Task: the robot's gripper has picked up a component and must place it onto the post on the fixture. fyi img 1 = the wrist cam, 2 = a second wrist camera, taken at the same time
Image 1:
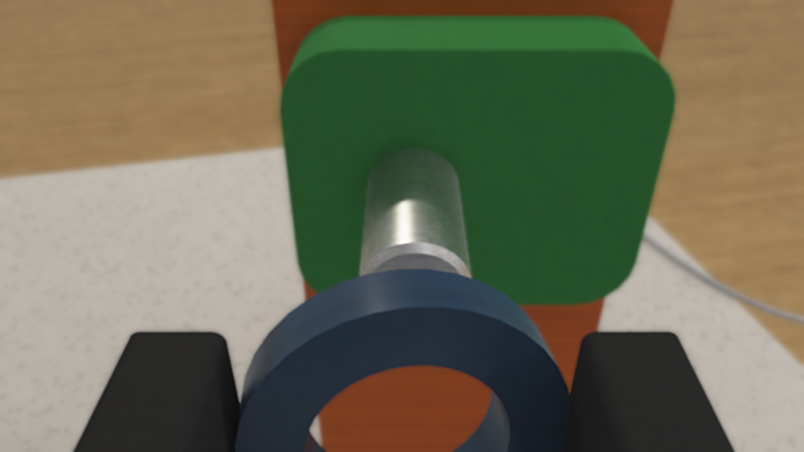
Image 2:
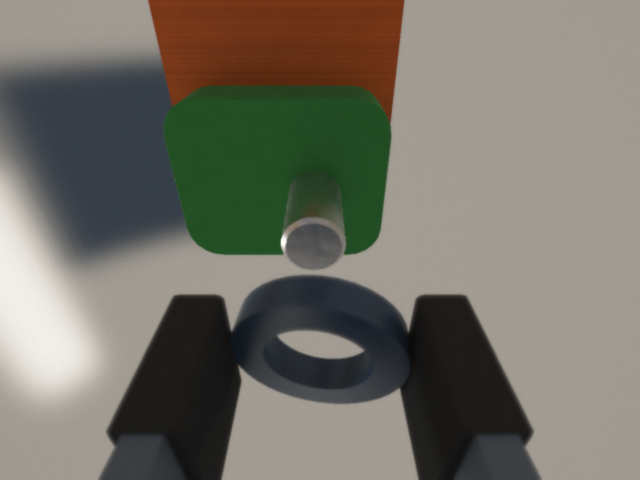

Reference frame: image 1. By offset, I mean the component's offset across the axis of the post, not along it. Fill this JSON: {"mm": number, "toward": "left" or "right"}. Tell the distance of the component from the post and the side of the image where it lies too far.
{"mm": 2, "toward": "left"}
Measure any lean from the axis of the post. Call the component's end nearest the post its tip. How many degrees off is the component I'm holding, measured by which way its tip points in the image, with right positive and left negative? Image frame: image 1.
-8.2°
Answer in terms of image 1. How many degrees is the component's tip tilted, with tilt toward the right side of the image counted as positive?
-8.2°
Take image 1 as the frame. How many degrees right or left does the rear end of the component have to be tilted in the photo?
8.2° left.
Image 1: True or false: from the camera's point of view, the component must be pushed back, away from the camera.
True
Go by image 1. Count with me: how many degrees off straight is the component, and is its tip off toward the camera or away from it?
7.2 degrees, away from the camera.
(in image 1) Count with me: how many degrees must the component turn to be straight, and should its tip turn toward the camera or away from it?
7.2 degrees, toward the camera.
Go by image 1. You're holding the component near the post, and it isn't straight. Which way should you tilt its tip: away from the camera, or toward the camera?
toward
